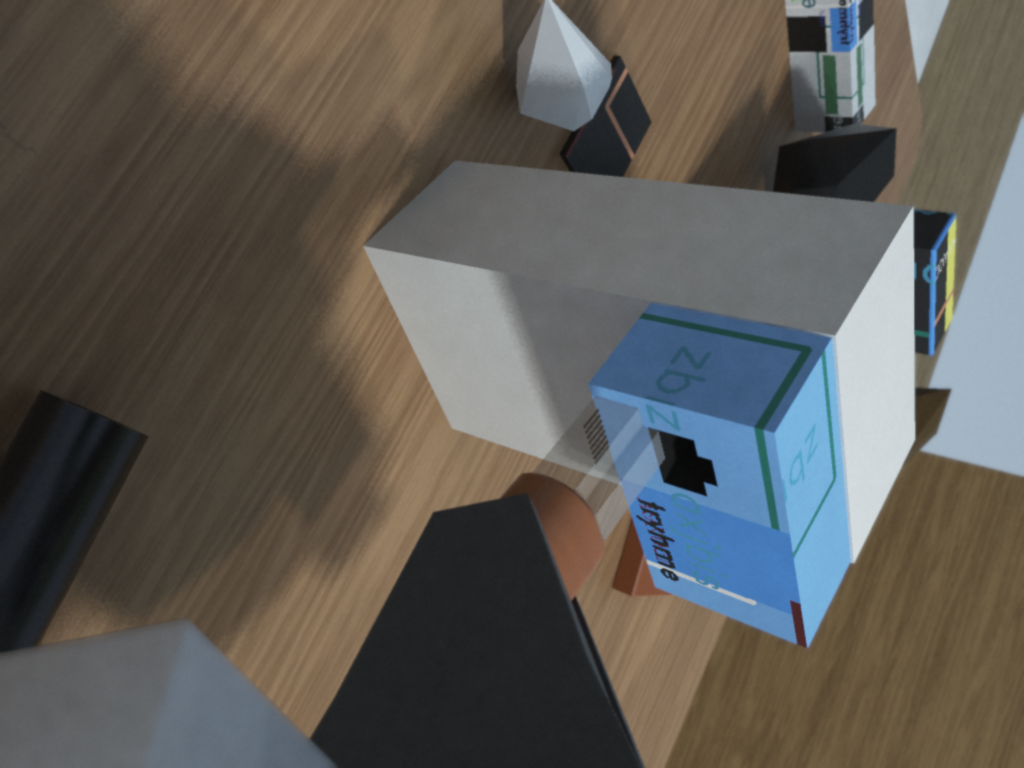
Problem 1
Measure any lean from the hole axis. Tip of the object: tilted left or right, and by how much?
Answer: Right by 1.9°
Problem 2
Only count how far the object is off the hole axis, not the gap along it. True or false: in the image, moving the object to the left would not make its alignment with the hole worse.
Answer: False
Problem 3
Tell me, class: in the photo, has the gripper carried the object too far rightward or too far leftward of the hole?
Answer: It has carried it too far leftward.
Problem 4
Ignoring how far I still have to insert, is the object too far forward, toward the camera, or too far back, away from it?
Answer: It's too far forward.
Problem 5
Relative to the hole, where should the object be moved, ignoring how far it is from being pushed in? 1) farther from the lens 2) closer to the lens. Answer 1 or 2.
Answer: 1
